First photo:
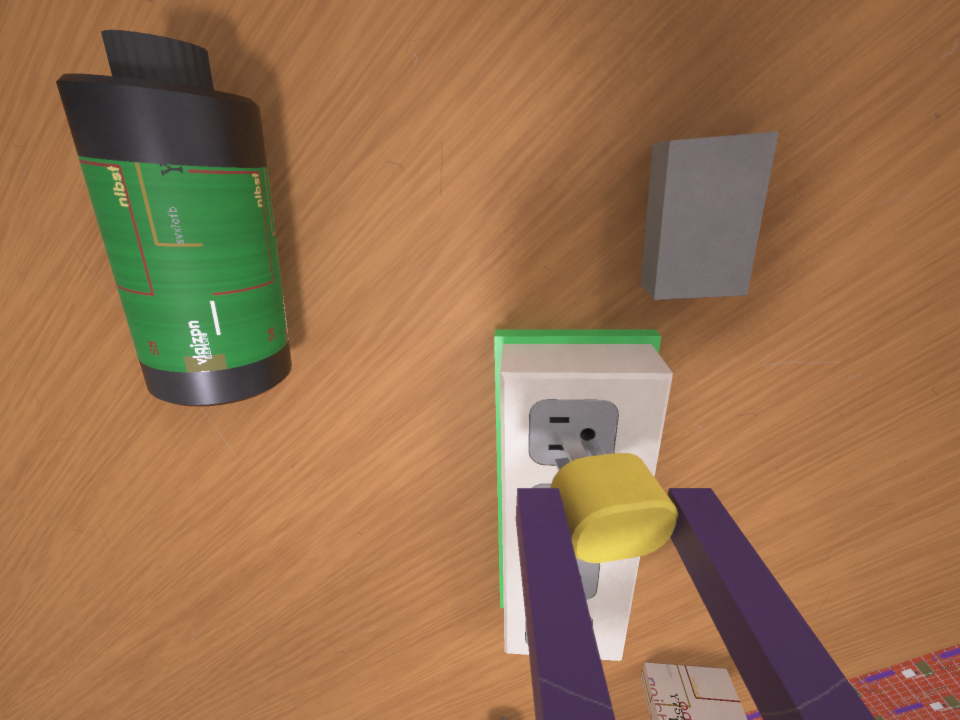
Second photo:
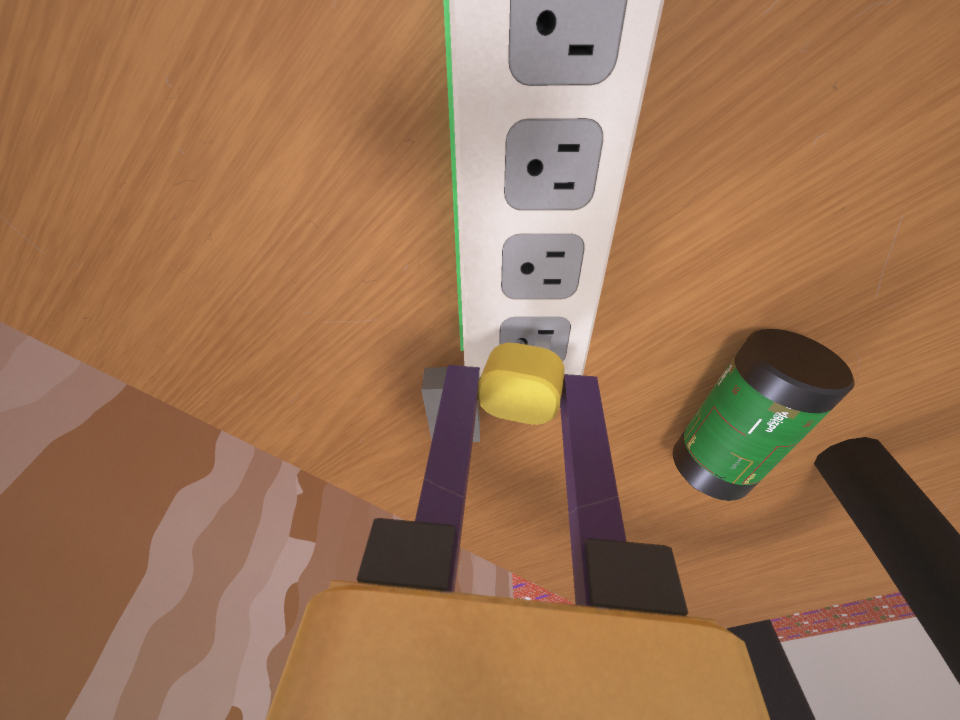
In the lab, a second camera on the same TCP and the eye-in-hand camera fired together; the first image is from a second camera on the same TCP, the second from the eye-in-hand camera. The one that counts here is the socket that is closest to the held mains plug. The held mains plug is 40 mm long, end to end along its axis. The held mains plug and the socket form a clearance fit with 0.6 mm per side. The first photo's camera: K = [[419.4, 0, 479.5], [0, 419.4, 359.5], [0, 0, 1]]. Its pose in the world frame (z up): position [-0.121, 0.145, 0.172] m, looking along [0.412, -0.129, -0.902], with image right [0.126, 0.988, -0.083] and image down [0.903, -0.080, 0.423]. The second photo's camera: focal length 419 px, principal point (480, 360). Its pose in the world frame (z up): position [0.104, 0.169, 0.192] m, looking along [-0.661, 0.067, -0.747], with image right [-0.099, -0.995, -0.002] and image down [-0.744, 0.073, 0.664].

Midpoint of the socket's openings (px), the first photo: (572, 434)
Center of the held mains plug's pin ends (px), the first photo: (576, 444)
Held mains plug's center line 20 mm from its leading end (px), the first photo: (598, 484)
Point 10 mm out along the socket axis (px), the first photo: (575, 450)
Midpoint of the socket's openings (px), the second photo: (533, 342)
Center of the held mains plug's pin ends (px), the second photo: (532, 345)
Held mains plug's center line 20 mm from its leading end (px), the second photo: (525, 370)
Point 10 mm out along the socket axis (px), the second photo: (535, 356)
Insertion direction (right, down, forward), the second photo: [0.00, -0.66, 0.75]
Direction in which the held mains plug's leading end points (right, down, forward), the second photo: [0.25, -0.57, 0.79]
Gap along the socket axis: 4.2 mm
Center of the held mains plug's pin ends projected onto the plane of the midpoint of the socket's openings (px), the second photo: (531, 339)
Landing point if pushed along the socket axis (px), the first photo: (575, 438)
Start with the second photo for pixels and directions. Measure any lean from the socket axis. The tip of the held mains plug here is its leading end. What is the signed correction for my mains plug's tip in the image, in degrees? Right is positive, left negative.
-13°
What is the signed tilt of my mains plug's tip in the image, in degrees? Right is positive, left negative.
13°
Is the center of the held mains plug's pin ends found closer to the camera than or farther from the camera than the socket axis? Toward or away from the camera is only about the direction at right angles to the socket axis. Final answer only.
Closer
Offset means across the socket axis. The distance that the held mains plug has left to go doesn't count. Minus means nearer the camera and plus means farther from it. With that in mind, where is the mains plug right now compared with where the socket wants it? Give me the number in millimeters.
-2.0 mm
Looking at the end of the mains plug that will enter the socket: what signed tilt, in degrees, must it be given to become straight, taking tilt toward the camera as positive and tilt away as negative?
9°
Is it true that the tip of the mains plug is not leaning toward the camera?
Yes
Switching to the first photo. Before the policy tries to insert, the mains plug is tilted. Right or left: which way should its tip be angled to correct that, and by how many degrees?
Right, 13 degrees
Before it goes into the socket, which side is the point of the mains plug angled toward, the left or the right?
It's angled toward the left.
